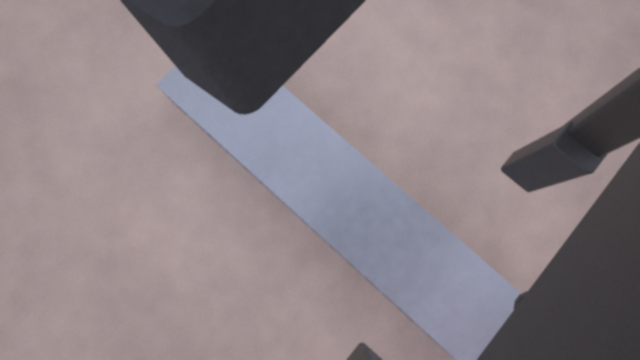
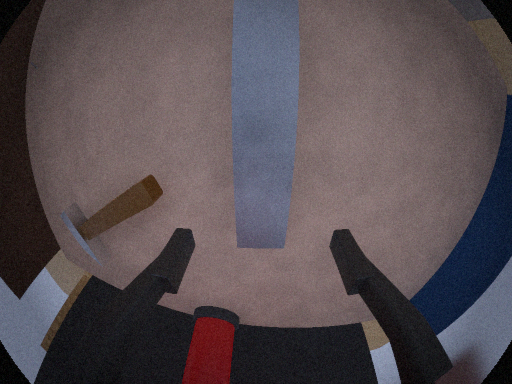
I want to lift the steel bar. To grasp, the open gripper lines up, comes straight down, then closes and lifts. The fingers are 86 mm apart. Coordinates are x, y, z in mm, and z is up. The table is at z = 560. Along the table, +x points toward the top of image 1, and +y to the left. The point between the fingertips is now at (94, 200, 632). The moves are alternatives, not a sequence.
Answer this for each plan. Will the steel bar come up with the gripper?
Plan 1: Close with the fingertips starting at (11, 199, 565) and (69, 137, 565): No
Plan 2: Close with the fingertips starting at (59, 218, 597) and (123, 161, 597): No
